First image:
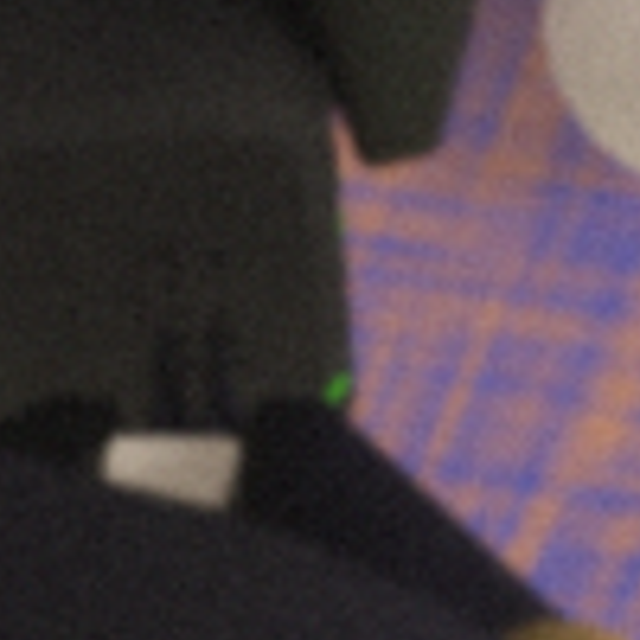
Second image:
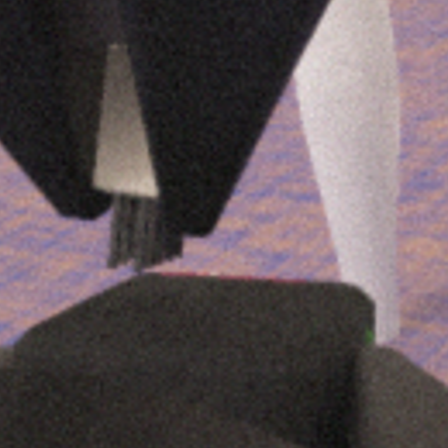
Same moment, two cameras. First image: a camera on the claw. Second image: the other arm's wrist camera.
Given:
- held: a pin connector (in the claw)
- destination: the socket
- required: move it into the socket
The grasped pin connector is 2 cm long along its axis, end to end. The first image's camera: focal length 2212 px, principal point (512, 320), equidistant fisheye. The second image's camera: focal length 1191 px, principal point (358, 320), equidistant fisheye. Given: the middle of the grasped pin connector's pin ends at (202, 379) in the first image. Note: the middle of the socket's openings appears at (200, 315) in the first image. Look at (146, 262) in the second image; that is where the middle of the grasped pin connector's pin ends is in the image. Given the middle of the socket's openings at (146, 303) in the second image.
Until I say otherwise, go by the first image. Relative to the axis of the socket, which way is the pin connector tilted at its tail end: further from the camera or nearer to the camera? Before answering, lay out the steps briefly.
If it were straight, the pin connector would be seen about 57° from end-on
It's seen about 60° from end-on
Its tail end leans 60 - 57 = 3° further from the camera, so its leading end points nearer to the camera
Answer: Further

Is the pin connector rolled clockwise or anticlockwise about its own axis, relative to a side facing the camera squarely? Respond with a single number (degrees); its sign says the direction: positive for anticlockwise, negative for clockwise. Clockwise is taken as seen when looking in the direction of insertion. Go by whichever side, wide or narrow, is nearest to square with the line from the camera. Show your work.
Across its leading end, its midline runs from (170, 378) to (233, 379)
Square to the camera, that would run from (170, 376) to (234, 381)
So it's rolled about 9° anticlockwise
Answer: 9

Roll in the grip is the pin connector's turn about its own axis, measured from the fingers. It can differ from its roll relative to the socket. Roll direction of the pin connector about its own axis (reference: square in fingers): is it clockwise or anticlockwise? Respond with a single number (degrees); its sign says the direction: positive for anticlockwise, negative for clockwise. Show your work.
Across its leading end, its midline runs from (170, 378) to (233, 379)
Square in the fingers, that would run from (170, 378) to (233, 379)
So it's rolled about 0°
Answer: 0

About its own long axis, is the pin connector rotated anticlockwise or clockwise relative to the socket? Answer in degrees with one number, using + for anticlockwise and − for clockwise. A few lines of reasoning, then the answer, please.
Across its leading end, its midline runs from (170, 378) to (233, 379)
Matched to the socket, that would run from (170, 378) to (233, 379)
So it's rolled about 0°
Answer: 0

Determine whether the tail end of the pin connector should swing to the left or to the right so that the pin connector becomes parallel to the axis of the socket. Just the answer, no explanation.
Right

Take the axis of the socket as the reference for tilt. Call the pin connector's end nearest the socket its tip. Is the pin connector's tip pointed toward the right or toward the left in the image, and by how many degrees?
Toward the right, 6°
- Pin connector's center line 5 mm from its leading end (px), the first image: (195, 464)
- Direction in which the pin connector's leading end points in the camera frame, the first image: [0.00, -0.85, 0.52]
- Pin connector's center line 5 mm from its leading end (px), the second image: (151, 209)
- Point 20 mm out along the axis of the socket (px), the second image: (144, 90)
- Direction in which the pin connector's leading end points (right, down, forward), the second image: [-0.13, 0.97, 0.21]
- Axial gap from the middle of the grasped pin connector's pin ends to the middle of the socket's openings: 3.9 mm
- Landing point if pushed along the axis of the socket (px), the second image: (146, 302)
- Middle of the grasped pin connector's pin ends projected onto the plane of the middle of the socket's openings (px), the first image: (200, 316)

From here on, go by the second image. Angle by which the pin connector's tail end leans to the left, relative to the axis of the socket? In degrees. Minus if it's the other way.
-6

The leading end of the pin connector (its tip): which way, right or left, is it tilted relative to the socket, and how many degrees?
Left, 6°
